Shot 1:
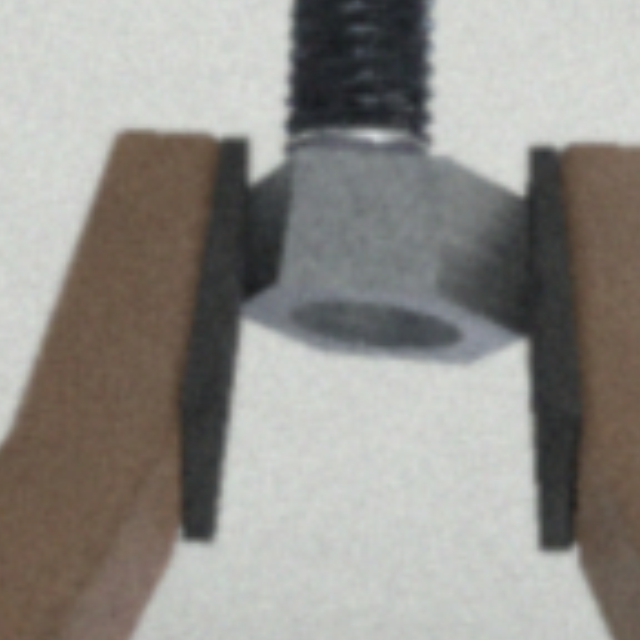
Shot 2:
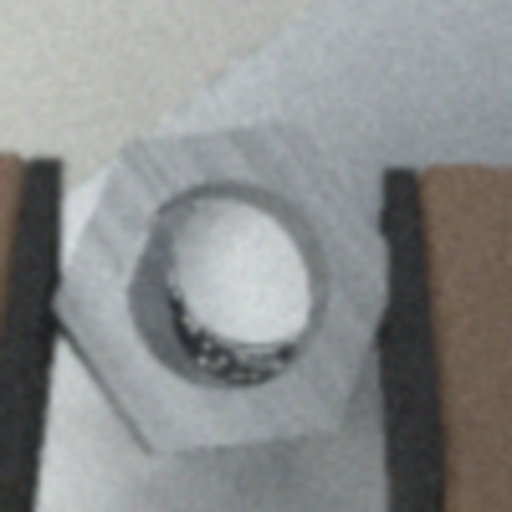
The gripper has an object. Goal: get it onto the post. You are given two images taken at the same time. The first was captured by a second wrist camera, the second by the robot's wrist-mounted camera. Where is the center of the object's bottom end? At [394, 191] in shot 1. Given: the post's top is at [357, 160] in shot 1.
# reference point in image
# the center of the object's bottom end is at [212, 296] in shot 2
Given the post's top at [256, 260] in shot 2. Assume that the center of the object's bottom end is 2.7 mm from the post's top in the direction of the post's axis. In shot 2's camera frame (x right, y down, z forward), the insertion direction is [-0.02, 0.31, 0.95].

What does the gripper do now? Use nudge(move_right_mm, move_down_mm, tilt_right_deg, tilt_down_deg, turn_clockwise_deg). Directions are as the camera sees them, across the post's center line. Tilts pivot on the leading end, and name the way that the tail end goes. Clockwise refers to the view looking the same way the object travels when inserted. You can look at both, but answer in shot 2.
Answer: nudge(2.5, -2.2, -6, 0, 0)

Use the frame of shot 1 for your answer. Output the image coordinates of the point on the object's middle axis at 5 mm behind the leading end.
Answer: [383, 269]

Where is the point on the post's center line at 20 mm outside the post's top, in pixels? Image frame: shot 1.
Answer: [345, 482]

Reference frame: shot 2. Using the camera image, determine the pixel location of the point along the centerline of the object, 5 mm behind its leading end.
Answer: [221, 289]

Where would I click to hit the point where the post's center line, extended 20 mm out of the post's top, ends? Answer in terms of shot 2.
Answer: [262, 222]

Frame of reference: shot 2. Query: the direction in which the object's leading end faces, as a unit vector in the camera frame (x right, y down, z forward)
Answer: [-0.12, 0.31, 0.94]

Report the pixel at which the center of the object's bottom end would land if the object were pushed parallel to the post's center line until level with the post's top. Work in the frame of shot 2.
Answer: [212, 300]

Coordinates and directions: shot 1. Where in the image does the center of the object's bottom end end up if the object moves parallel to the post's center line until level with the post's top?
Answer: [395, 150]

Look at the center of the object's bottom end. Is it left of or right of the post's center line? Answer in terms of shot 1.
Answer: Right

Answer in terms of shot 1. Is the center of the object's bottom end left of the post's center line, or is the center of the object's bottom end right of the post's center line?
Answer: Right
